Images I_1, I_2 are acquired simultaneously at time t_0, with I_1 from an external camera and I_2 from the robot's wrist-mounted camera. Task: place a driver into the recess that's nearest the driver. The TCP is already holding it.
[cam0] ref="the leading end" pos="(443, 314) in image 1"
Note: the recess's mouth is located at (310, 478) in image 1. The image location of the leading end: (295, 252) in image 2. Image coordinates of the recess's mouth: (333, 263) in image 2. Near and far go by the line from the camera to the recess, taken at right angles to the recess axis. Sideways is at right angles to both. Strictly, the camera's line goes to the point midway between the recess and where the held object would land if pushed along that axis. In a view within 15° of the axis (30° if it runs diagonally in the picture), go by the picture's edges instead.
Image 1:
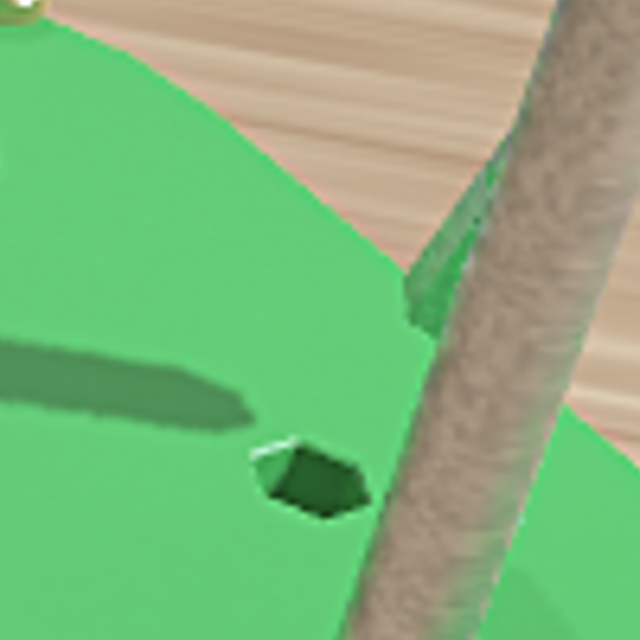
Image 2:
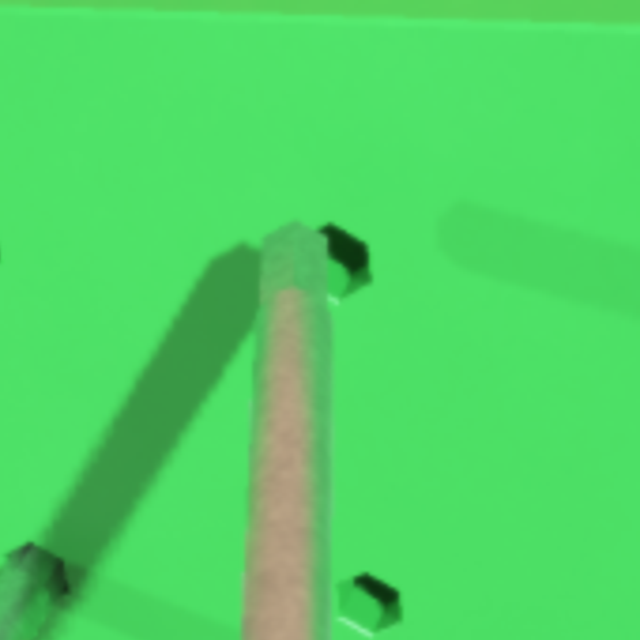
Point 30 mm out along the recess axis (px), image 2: (211, 482)
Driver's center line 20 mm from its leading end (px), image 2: (291, 402)
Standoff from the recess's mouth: 9.0 mm
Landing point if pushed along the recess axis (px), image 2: (330, 192)
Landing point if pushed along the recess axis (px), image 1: (394, 456)
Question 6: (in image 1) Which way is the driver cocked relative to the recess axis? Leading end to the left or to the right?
Left
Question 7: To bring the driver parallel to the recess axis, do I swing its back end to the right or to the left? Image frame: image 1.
Left
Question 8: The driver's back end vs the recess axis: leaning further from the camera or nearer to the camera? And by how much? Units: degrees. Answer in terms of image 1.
10 deg nearer
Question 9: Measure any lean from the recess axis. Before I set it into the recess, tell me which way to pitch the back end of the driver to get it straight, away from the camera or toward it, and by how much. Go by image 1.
Away from the camera by 10°
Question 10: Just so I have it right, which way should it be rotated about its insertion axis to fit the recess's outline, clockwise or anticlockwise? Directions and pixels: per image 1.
Anticlockwise
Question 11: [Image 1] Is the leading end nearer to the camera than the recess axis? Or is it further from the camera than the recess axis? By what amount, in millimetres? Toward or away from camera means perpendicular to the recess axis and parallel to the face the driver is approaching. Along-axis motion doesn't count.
4.4 mm further
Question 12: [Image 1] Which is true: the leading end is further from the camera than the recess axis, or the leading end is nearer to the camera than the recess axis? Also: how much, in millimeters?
4.4 mm further
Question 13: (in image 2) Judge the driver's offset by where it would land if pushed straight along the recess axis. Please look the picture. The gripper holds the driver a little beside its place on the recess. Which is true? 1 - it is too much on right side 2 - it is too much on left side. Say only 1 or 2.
2
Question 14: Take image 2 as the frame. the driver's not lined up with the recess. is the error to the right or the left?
to the left
